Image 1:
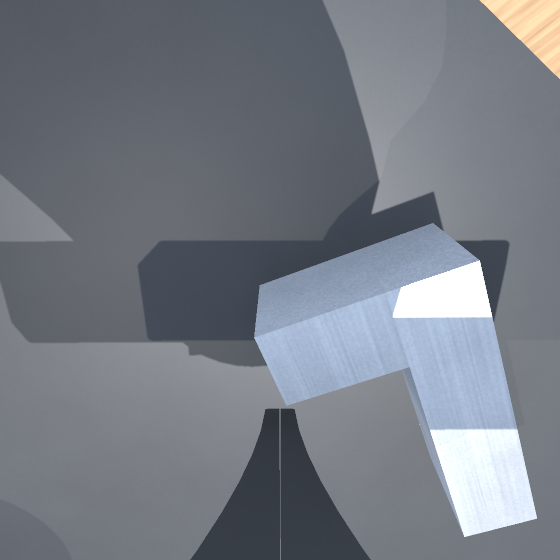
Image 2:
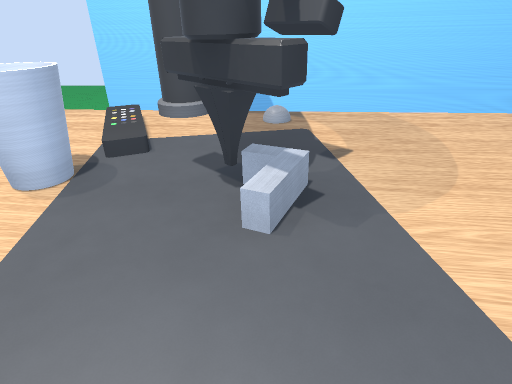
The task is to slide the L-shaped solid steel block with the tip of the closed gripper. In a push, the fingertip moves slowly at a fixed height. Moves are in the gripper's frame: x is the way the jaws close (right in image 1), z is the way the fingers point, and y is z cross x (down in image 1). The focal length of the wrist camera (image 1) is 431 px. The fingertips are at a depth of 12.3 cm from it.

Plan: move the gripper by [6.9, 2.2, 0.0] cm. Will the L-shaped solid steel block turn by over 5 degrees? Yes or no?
Yes

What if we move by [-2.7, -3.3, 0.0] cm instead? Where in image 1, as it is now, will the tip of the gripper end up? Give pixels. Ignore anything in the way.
[174, 313]

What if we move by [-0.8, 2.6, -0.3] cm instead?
[254, 491]

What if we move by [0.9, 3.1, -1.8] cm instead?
[312, 552]

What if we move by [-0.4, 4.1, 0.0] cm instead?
[269, 517]

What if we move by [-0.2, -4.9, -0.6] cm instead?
[268, 260]

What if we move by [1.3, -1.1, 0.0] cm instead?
[326, 383]
